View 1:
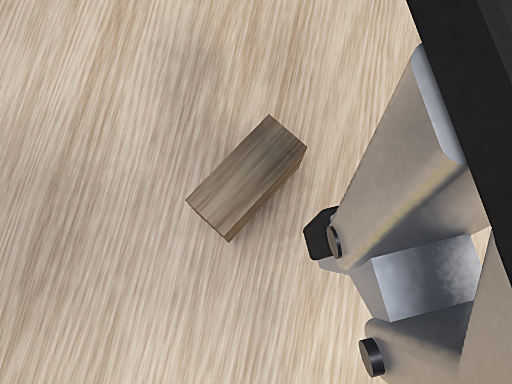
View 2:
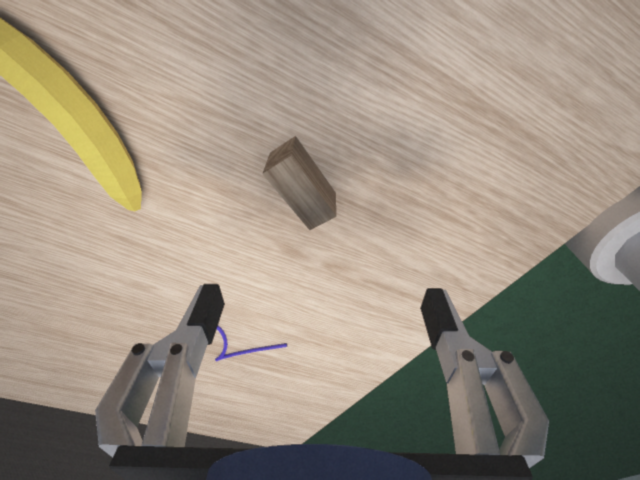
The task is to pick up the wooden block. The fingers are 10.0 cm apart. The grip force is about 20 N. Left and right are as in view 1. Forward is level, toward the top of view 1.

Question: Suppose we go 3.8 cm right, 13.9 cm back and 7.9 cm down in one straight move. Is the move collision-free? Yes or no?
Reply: Yes
